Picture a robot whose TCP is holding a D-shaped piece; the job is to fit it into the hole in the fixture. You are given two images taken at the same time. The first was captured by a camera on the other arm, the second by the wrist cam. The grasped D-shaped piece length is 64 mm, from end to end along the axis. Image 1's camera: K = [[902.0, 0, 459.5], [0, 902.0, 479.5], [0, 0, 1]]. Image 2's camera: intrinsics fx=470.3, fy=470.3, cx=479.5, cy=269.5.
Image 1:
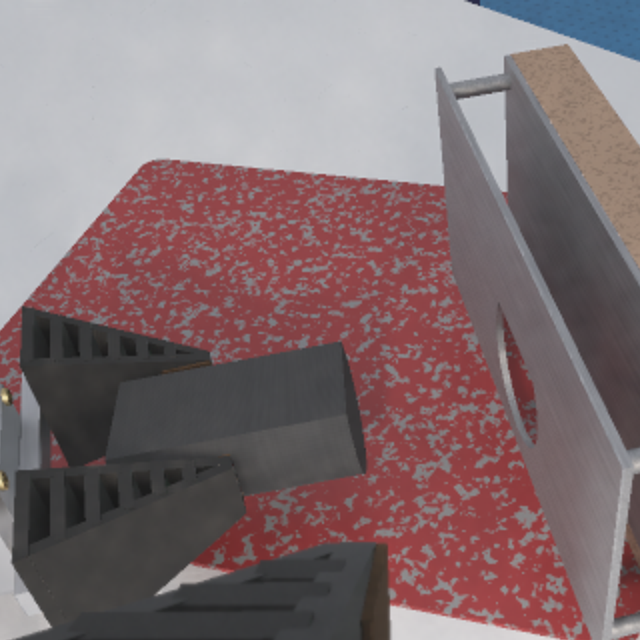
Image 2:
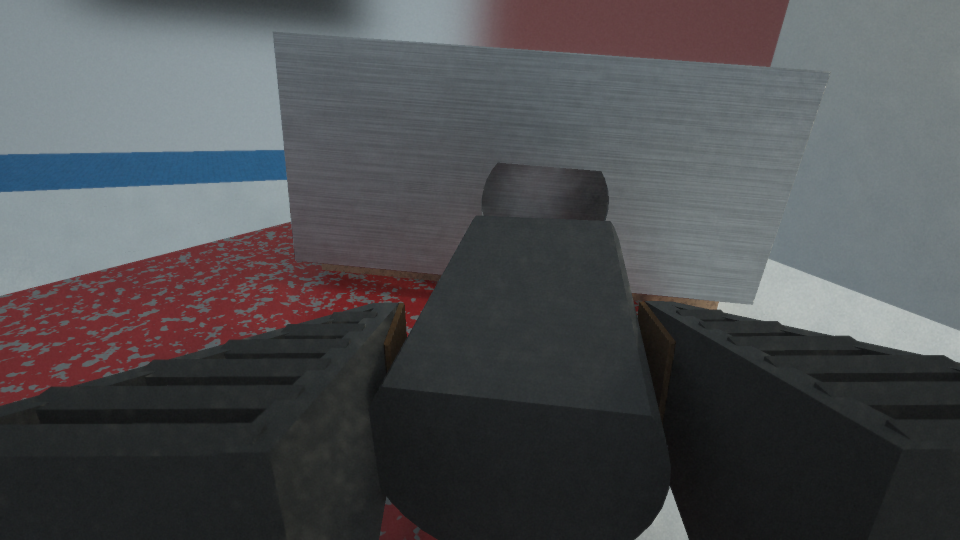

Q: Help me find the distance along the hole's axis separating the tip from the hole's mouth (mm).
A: 46.9 mm
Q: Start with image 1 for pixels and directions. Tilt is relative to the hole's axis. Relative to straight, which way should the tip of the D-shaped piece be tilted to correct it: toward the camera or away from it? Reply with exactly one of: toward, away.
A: away
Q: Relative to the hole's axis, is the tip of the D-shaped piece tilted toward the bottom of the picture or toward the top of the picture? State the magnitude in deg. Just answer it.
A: down, 1 deg
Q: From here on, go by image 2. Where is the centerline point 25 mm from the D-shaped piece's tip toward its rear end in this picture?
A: [532, 312]
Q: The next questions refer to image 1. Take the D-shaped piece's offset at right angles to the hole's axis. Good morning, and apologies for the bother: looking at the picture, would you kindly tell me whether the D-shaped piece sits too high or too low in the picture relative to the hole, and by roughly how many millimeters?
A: Too high, by 1.1 mm
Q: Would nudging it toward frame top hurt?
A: Yes
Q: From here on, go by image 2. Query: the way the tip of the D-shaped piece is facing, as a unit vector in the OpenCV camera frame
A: [0.17, -0.43, 0.89]
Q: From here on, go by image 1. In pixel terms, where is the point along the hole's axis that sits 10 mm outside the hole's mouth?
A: [481, 382]
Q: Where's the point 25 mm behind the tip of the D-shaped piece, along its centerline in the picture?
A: [264, 422]
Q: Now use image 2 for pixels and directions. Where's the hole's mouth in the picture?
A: [544, 205]
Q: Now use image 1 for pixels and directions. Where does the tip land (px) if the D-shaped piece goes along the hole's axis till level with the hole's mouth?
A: [513, 371]
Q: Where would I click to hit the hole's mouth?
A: [515, 375]
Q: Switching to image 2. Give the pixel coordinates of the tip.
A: [539, 260]
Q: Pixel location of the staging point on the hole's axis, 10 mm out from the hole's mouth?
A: [545, 213]
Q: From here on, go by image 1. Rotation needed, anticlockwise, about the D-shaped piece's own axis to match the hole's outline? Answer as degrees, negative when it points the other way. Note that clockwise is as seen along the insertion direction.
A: -4
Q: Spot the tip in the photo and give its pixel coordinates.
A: [352, 406]
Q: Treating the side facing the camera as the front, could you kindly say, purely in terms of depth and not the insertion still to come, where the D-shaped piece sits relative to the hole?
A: Behind it
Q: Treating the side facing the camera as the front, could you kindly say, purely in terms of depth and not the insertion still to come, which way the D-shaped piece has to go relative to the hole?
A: Toward the front
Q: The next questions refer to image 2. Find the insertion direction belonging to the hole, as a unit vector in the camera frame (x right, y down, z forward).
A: [0.08, -0.39, 0.92]
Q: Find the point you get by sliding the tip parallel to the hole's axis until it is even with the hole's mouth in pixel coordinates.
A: [535, 208]
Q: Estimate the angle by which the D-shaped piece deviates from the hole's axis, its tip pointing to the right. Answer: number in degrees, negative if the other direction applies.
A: 6
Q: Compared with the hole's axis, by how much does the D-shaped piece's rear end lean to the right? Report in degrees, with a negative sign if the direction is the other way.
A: -6
